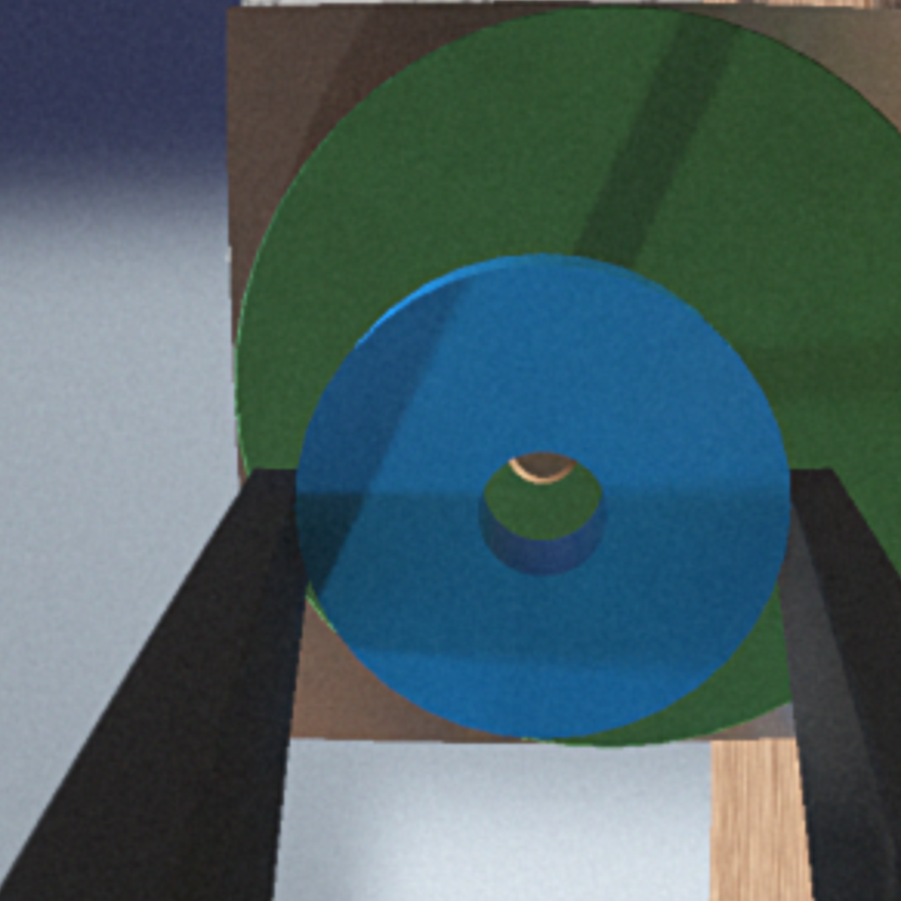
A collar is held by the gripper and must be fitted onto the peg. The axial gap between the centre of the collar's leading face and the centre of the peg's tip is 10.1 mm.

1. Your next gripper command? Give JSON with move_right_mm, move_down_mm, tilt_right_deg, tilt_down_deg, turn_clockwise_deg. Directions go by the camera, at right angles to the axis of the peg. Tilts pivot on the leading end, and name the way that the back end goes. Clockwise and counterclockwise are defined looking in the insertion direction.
{"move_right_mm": 0.0, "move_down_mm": -0.8, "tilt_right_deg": 0, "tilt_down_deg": 0, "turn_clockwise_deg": 0}

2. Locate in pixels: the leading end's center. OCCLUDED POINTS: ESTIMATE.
[542, 483]

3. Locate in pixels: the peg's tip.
[542, 449]

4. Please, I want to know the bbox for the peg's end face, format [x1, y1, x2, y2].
[514, 421, 571, 477]

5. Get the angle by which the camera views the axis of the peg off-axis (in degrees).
14

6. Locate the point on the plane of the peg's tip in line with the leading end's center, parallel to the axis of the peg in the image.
[542, 457]

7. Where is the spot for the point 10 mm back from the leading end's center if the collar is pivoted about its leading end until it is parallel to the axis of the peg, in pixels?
[542, 513]

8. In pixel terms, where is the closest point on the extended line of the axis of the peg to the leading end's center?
[543, 475]
